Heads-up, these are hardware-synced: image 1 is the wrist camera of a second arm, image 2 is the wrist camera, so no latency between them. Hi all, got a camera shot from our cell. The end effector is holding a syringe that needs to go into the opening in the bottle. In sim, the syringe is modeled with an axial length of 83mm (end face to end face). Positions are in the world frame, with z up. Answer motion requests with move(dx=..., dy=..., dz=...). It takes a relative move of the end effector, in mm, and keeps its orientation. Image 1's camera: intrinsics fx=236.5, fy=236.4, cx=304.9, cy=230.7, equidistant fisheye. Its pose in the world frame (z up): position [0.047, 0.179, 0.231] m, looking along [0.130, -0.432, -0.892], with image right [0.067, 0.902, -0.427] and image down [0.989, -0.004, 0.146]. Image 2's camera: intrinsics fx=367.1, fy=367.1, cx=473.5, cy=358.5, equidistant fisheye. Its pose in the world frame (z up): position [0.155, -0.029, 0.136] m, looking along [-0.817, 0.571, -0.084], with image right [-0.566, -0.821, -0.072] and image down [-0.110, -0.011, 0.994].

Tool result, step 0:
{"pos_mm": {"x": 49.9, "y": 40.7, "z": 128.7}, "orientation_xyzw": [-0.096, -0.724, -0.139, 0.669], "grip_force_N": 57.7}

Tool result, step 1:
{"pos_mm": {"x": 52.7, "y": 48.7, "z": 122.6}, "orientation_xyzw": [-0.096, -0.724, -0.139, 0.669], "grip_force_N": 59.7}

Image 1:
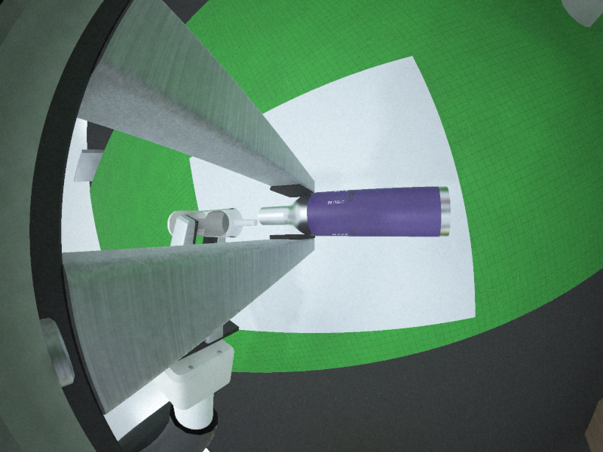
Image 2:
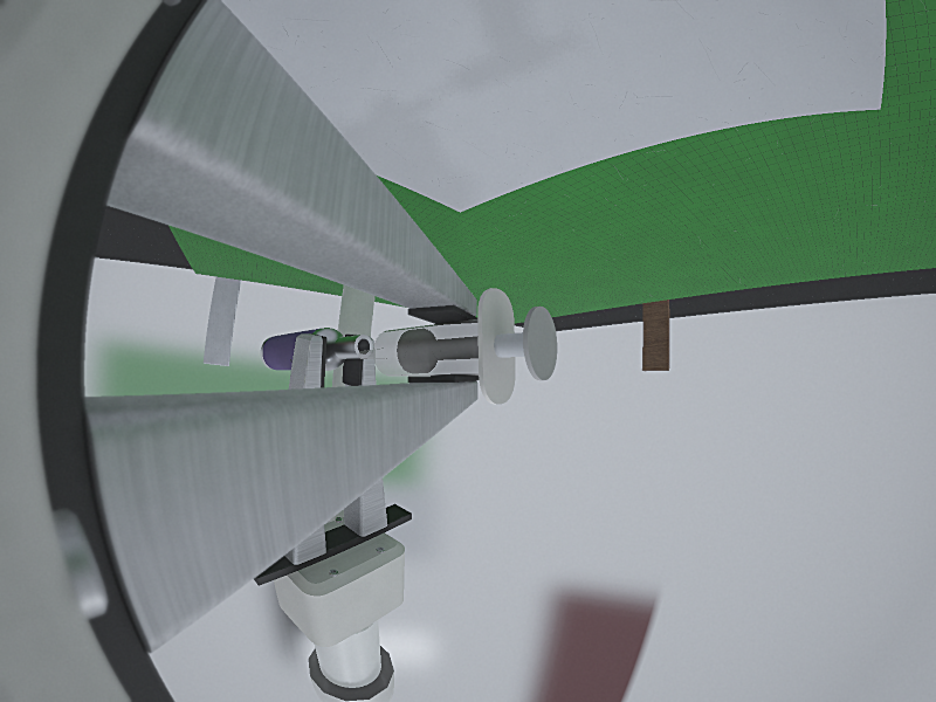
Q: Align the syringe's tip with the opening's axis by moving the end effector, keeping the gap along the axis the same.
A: move(dx=-3.0, dy=0.1, dz=-4.3)
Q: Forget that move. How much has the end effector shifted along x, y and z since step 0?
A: {"x": 2.8, "y": 8.0, "z": -6.1}
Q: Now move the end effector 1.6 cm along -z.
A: move(dx=0.0, dy=0.0, dz=-16.0)
